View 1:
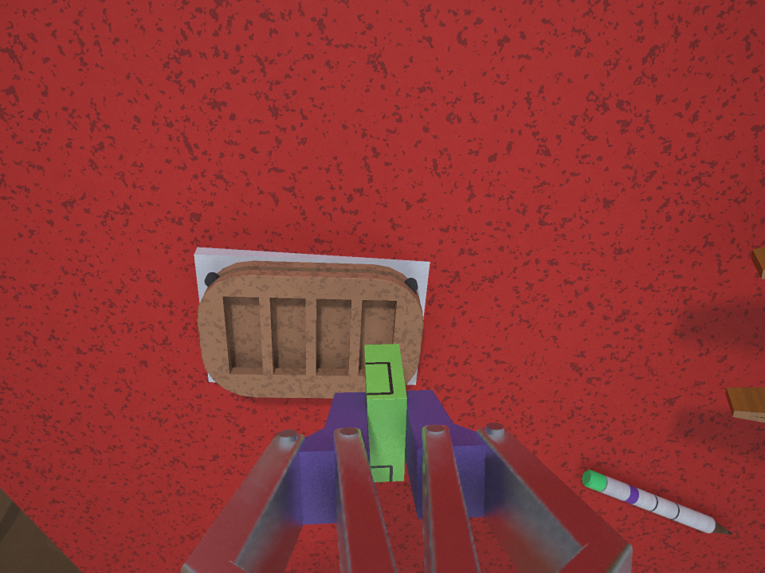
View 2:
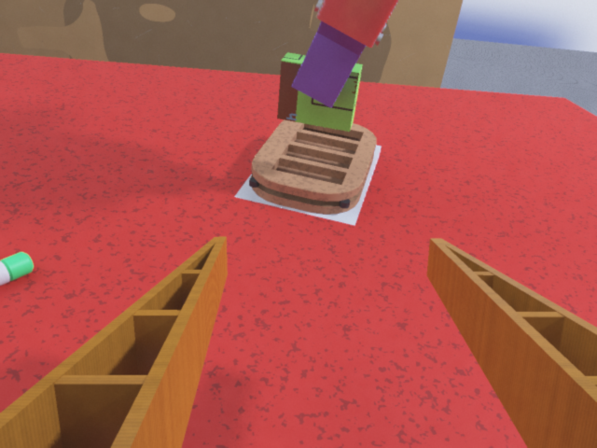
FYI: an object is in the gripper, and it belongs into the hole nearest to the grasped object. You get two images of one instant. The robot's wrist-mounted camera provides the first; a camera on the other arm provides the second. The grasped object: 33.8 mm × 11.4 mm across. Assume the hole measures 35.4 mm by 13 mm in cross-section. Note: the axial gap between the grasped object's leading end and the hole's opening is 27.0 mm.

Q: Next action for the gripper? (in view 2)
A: Turn the object 3° clockwise, as seen from its tail end. Then push it straight in.
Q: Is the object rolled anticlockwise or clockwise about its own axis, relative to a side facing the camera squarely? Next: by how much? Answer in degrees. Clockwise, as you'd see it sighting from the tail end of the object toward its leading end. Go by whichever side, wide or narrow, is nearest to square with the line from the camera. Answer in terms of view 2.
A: Clockwise, 8°
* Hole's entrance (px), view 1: (376, 339)
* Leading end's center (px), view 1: (381, 384)
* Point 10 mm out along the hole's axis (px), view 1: (378, 355)
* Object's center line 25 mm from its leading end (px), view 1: (386, 437)
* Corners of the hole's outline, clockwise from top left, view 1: (362, 299), (396, 300), (390, 376), (358, 376)
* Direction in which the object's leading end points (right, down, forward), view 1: [-0.06, -0.48, 0.87]
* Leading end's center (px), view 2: (315, 120)
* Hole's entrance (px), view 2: (309, 170)
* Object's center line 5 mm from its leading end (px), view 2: (316, 110)
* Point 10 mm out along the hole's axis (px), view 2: (311, 152)
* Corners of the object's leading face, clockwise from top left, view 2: (282, 109), (352, 121), (349, 131), (276, 118)
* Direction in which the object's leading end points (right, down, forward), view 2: [-0.09, 0.81, 0.58]
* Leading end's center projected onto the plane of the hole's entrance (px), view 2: (309, 171)
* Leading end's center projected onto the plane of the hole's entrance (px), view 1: (377, 340)
